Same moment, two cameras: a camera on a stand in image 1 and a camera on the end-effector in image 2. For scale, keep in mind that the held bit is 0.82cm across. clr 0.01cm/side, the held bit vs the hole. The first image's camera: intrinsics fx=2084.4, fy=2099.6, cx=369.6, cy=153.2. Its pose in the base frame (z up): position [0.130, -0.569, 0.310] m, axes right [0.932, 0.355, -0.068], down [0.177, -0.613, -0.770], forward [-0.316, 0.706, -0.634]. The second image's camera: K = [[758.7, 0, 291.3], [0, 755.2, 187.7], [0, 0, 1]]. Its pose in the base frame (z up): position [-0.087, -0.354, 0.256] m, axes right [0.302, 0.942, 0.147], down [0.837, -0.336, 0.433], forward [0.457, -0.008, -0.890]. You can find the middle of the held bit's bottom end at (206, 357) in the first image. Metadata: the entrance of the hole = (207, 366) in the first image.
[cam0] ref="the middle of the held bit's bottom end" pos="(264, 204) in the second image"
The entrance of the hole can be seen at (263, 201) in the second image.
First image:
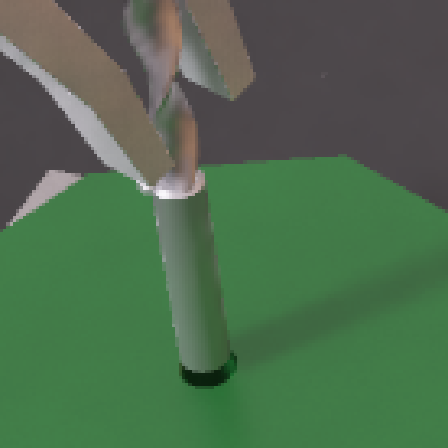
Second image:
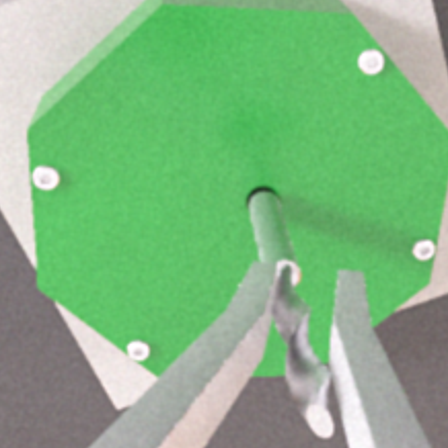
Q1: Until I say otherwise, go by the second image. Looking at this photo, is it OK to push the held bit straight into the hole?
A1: Yes. It's lined up and straight, so guide it straight in.
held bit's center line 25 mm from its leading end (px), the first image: (186, 239)
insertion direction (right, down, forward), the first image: [0.07, 0.77, 0.63]
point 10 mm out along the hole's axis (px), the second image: (267, 218)
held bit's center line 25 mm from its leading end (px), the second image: (276, 251)
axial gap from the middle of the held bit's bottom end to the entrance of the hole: 2.0 mm
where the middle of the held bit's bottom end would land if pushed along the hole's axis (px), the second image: (263, 200)
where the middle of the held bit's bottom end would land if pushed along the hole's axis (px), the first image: (207, 365)

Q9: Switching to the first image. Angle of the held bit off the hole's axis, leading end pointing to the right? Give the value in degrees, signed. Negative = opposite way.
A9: -0.1
